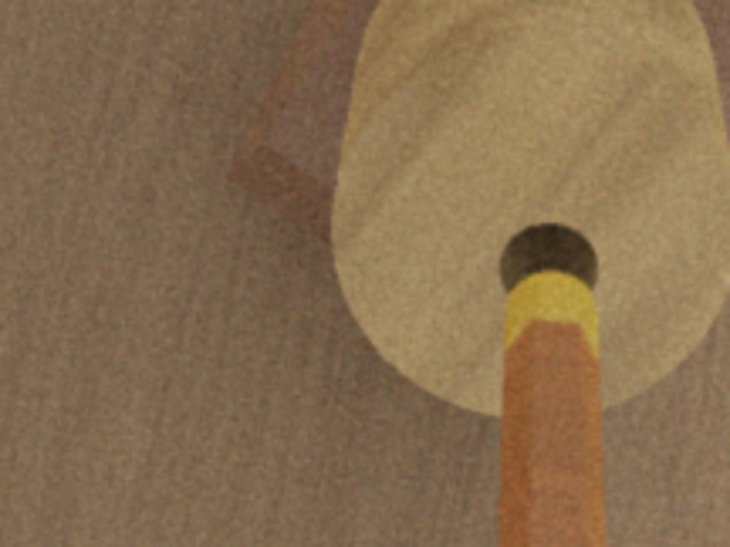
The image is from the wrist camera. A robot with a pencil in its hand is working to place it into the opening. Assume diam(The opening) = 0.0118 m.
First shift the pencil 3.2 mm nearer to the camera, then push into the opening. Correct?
Not yet. That move goes the wrong way. Shift the pencil 3.2 mm further from the camera. Then push it straight in.
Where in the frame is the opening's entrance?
[548, 269]
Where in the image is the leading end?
[551, 310]
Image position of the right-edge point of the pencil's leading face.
[588, 309]
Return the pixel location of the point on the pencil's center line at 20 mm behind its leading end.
[551, 408]
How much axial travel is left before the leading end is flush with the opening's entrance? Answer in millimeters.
15.1 mm
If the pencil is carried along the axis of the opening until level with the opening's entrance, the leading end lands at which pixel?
[550, 244]
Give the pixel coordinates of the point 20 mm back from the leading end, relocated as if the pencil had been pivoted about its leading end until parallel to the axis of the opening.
[552, 408]
